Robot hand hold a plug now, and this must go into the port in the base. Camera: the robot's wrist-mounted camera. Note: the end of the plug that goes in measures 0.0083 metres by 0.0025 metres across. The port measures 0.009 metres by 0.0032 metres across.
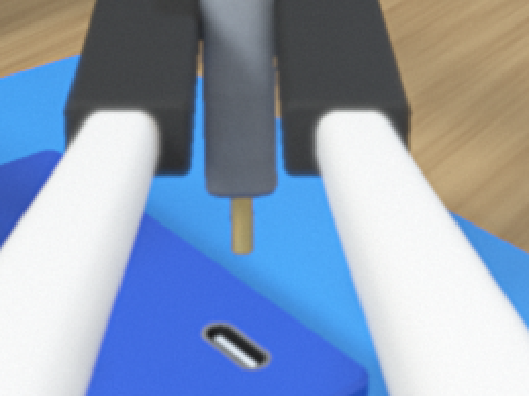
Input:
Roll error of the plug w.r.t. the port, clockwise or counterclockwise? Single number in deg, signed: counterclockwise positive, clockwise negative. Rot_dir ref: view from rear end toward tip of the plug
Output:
-39
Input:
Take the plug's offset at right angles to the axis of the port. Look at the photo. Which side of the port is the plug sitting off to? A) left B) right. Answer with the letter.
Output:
B
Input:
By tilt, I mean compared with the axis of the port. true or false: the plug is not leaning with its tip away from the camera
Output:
true
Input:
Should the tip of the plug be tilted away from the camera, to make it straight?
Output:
Yes
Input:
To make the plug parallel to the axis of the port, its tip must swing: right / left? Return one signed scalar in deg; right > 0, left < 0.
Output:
-1
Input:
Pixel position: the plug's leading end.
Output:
[242, 243]
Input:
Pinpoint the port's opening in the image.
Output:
[235, 345]
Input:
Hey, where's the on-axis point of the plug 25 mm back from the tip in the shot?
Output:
[237, 16]
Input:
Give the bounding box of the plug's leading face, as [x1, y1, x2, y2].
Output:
[231, 231, 254, 256]
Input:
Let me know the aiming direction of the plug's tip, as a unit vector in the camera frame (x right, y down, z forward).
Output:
[0.02, 0.99, 0.13]
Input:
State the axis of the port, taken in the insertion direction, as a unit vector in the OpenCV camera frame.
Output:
[0.00, 0.94, 0.35]
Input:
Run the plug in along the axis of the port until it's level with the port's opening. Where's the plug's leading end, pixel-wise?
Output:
[242, 339]
